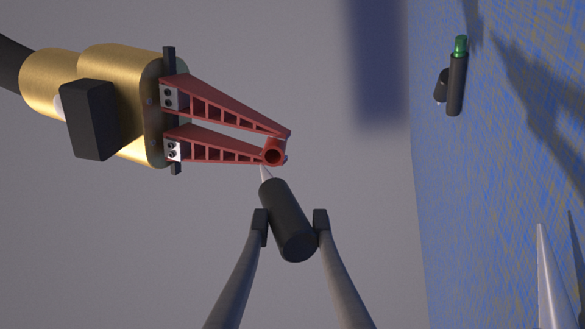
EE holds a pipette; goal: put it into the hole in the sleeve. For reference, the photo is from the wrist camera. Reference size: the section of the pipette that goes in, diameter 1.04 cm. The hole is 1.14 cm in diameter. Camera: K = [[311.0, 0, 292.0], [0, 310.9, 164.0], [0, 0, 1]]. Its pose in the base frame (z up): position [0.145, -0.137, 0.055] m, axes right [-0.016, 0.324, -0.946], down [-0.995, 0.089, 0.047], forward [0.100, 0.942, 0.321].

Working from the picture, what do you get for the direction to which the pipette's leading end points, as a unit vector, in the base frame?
[0.50, 0.69, 0.53]

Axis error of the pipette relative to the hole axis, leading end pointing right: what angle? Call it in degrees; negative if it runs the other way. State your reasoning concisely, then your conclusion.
Leading end at (261, 164)
50 mm back along its center line: (280, 205)
If it were straight, that would be at (247, 206)
The difference has a component of 30.9 px right
At about 1.96 px/mm, that's 30.9 / 1.96 = 15.8 mm
Its tail end leans asin(15.8 / 50) = 18° that way, so its leading end points left
Answer: -18

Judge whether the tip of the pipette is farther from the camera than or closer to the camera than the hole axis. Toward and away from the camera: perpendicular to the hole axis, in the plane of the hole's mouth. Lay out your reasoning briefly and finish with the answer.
Leading end at (261, 164), hole at (272, 156)
Gap along the axis ≈ 12.7 mm
Pushed straight in, it lands at (263, 157)
Its miss has a component of 3.1 px farther from the camera
Scale that way ≈ 1.32 px/mm
Offset = 3.1 / 1.32 = 2.3 mm
Answer: Farther

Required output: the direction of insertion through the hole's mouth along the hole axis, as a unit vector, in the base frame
[0.51, 0.83, 0.23]

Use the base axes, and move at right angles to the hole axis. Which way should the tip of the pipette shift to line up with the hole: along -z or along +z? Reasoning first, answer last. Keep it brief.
Move right ≈ 5.9 mm, along [-0.29, 0.41, -0.86]
Move farther from the camera ≈ -2.3 mm, along [-0.81, 0.37, 0.45]
z: 5.9 × -0.86 + -2.3 × 0.45 = -6.1 mm
Answer: -z
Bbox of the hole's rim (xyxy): [264, 148, 280, 164]
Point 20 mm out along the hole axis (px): (269, 169)
